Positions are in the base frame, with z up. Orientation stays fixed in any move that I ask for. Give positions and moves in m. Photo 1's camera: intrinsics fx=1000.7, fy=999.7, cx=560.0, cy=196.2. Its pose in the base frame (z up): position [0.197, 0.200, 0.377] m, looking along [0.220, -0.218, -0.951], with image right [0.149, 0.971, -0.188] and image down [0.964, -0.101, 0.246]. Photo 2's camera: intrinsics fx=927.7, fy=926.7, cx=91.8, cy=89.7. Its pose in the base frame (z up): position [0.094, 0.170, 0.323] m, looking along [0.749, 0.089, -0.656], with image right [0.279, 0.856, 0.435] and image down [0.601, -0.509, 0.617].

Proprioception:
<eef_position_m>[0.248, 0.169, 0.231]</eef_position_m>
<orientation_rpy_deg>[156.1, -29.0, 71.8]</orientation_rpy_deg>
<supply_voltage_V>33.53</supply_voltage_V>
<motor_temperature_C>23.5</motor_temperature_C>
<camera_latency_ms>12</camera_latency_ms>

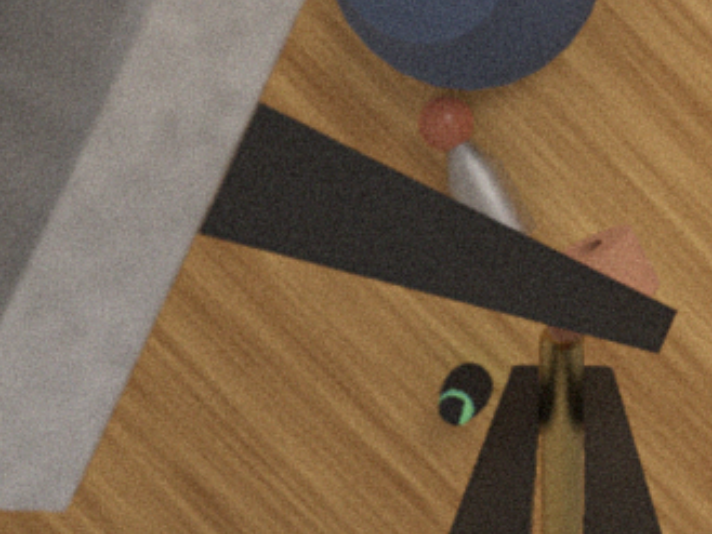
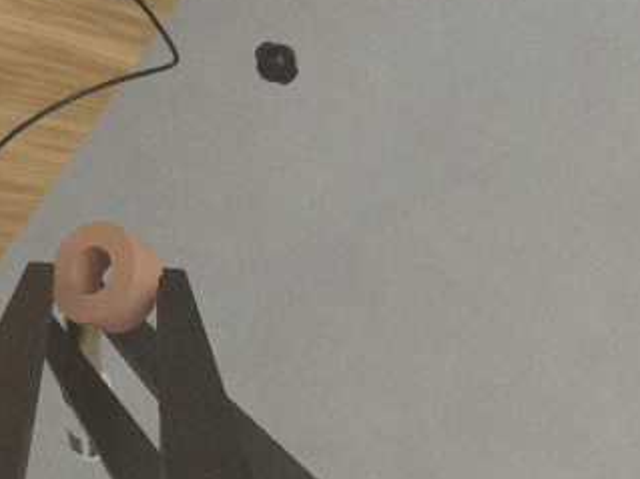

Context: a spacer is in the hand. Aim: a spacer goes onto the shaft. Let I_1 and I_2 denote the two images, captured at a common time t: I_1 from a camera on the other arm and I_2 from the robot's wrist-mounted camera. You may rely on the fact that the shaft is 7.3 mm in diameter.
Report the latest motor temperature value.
23.5 C

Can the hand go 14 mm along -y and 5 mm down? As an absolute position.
[0.248, 0.155, 0.226]

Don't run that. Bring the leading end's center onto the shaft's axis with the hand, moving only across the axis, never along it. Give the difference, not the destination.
[-0.002, -0.007, -0.002]
